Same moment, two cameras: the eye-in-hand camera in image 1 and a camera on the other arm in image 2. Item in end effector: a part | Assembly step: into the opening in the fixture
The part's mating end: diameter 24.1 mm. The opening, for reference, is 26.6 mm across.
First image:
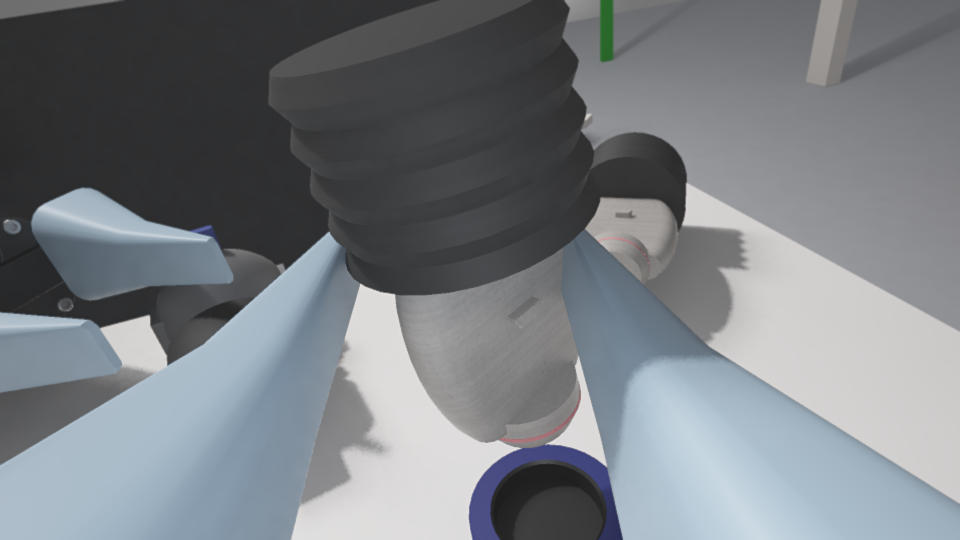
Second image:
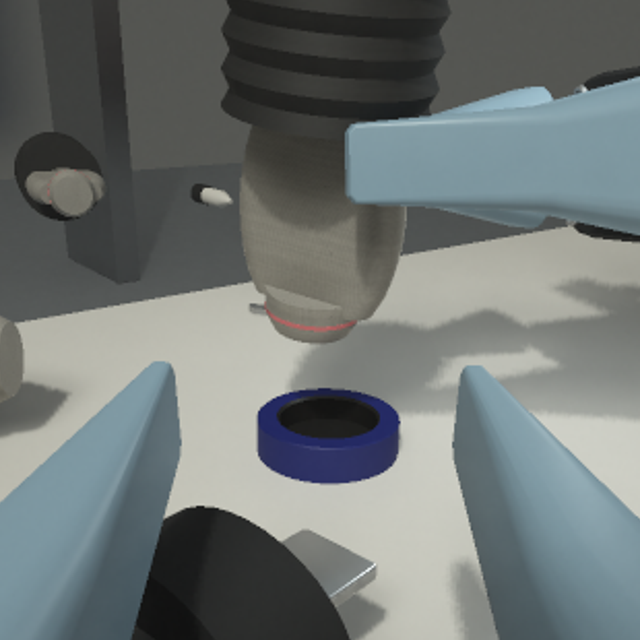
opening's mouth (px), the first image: (547, 507)
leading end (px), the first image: (530, 412)
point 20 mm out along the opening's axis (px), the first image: (542, 452)
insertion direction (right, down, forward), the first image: [0.12, 0.84, 0.53]
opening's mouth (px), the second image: (328, 415)
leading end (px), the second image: (312, 325)
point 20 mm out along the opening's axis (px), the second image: (330, 346)
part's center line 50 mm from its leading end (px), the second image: (328, 118)
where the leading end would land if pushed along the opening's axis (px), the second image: (310, 421)
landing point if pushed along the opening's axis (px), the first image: (538, 487)

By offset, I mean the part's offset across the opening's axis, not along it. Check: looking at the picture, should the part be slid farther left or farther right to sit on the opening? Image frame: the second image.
Farther right

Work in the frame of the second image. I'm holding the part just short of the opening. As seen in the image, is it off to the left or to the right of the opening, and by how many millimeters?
To the left, 5 mm

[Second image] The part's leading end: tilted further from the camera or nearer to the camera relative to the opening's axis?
further

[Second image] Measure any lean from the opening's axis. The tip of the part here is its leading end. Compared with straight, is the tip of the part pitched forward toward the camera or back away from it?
The tip is pitched back away from the camera.

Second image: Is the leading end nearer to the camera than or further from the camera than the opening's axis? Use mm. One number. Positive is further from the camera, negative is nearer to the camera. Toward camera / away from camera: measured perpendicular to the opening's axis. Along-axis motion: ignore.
-4

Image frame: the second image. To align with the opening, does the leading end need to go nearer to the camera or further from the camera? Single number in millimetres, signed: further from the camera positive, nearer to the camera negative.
4

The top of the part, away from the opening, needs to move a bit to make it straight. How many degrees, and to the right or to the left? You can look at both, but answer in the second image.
3° to the left
